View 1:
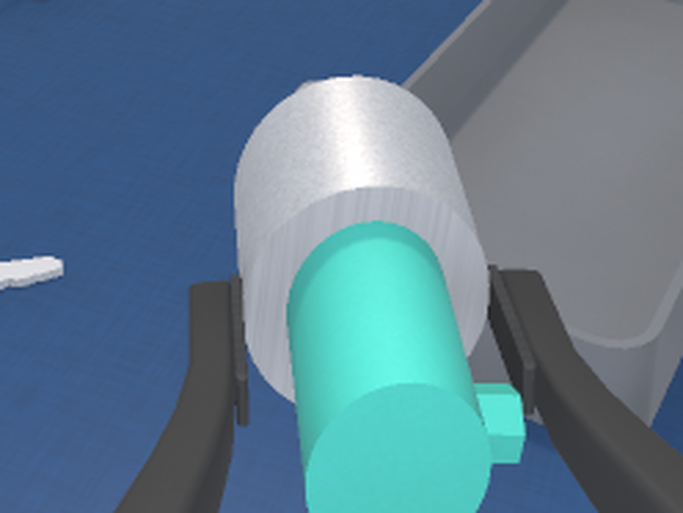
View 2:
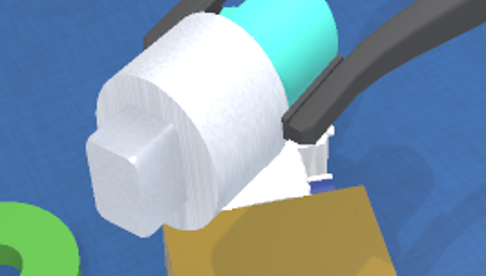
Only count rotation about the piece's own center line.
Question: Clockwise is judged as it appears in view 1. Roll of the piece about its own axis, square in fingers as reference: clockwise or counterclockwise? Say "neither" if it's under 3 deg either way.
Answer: clockwise
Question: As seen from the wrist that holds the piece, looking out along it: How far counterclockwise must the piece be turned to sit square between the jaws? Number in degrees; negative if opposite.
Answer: 6.3
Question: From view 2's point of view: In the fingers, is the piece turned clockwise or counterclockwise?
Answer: counterclockwise
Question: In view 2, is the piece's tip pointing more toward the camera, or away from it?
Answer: toward
